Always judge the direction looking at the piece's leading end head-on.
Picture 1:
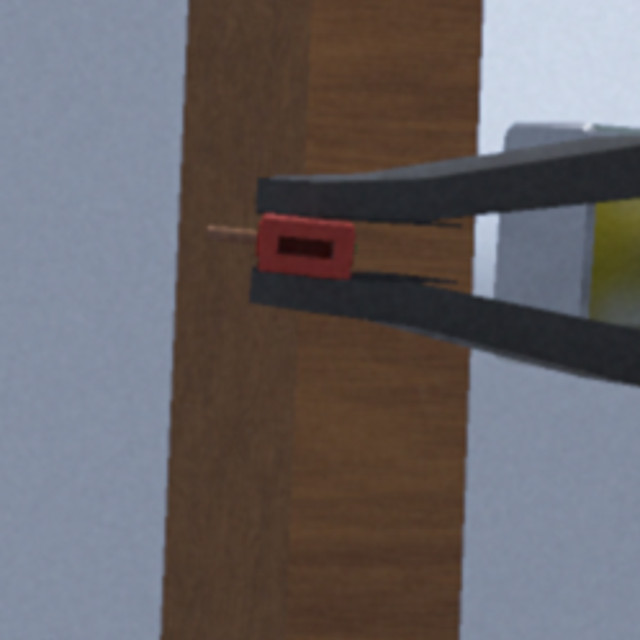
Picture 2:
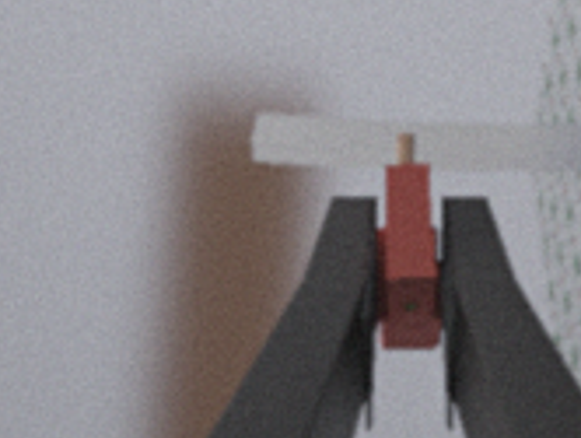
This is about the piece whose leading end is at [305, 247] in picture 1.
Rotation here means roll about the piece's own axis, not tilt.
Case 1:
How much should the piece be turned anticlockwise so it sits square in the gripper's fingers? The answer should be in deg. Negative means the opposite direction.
2
